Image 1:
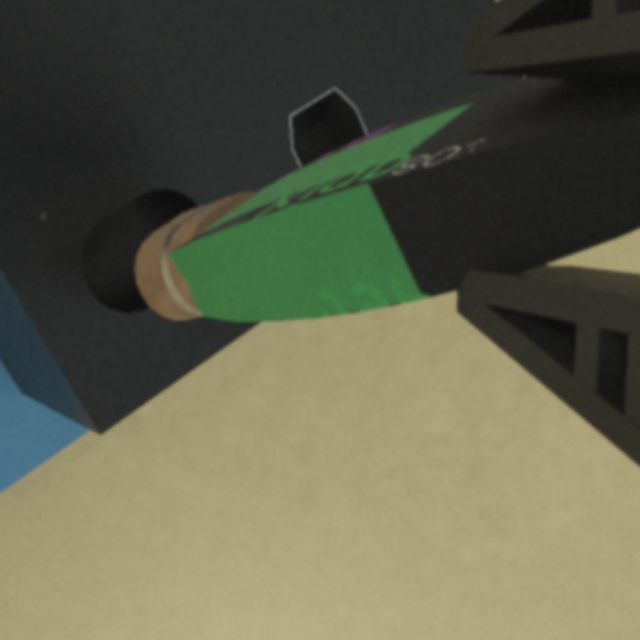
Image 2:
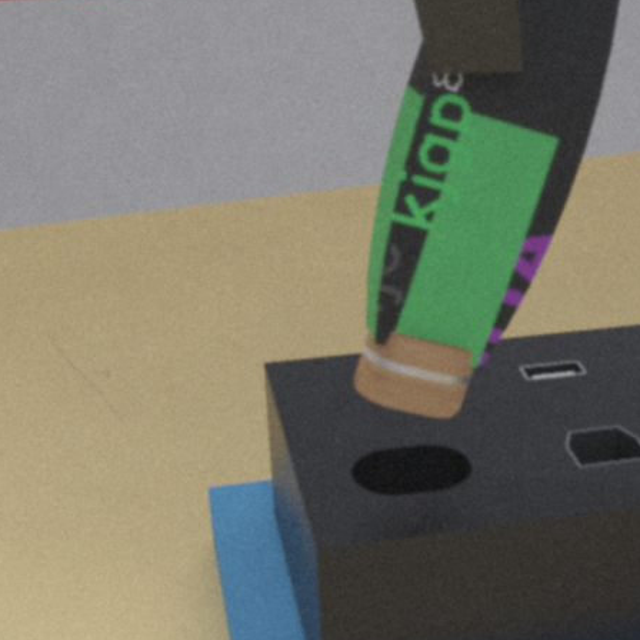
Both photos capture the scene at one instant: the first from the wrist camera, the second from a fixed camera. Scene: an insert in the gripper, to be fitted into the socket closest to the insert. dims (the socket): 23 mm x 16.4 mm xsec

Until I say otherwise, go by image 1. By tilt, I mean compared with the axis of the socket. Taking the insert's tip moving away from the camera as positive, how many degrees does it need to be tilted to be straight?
11°

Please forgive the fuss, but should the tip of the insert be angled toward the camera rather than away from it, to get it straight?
No

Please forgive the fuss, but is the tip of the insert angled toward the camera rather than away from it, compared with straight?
Yes

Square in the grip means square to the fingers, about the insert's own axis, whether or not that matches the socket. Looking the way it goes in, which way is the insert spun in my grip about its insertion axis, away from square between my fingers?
Counterclockwise

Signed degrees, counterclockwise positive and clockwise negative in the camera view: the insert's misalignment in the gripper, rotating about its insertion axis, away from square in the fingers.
25°

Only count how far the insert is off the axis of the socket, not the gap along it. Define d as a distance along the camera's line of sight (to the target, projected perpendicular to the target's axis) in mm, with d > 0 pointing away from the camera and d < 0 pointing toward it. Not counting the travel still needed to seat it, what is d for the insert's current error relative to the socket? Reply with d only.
-0.7

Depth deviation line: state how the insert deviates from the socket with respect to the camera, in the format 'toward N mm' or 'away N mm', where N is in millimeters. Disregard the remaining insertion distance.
toward 0.7 mm

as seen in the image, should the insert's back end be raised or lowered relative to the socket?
it should be lowered.

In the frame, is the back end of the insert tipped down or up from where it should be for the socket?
up

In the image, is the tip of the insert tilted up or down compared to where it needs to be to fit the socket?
down

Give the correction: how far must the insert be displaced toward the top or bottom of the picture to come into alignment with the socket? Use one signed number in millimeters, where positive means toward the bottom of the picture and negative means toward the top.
-1.1 mm

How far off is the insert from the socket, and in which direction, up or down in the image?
1.1 mm down

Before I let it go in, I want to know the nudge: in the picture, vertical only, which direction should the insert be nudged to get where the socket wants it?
Up

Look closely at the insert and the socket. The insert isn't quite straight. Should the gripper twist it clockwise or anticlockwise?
anticlockwise

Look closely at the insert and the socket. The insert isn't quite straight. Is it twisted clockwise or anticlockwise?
clockwise
